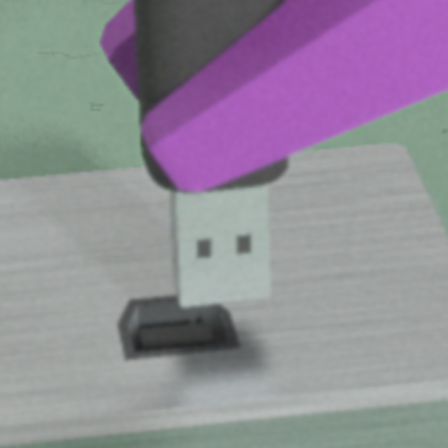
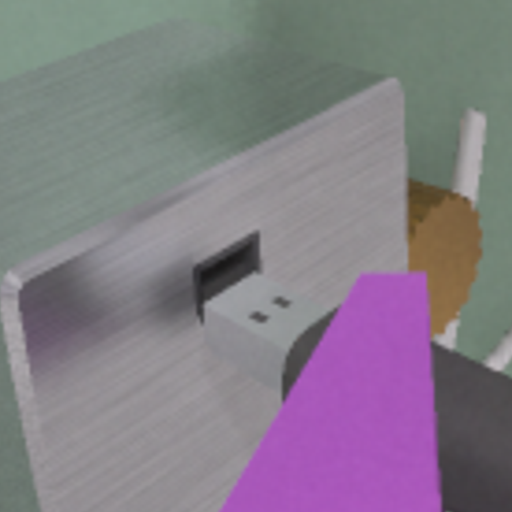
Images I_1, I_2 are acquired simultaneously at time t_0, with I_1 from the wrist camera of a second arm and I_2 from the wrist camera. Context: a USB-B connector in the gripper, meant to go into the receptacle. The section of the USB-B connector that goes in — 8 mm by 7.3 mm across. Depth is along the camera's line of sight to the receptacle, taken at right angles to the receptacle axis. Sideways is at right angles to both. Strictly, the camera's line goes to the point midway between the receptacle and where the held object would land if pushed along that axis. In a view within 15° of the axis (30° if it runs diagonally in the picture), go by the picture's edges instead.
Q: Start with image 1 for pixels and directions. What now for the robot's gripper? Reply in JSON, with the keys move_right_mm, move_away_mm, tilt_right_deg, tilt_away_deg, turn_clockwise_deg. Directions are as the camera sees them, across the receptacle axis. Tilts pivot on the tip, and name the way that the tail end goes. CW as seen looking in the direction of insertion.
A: {"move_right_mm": -4.0, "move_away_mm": -0.8, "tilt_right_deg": 1, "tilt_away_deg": -6, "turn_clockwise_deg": 1}
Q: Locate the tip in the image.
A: [218, 286]
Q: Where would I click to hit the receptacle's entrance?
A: [175, 324]
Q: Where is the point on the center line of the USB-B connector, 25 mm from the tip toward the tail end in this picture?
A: [209, 23]
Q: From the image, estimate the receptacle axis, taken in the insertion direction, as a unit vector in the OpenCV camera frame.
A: [0.04, 0.85, 0.52]
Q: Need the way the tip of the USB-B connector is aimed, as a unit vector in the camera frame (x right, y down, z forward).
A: [0.05, 0.90, 0.43]
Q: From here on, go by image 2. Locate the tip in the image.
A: [228, 315]
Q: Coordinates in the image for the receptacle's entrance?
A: [229, 287]
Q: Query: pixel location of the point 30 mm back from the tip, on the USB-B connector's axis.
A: [473, 441]
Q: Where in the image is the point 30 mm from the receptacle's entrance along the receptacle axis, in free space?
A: [466, 380]
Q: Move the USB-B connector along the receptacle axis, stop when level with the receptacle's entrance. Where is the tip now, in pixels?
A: [203, 304]
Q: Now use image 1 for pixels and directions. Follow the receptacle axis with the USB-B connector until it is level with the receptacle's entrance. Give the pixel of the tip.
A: [219, 318]
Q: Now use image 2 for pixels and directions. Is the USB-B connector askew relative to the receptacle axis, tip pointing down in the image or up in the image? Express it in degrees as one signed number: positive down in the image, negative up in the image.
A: -5
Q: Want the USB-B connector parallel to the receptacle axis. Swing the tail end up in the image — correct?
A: Yes
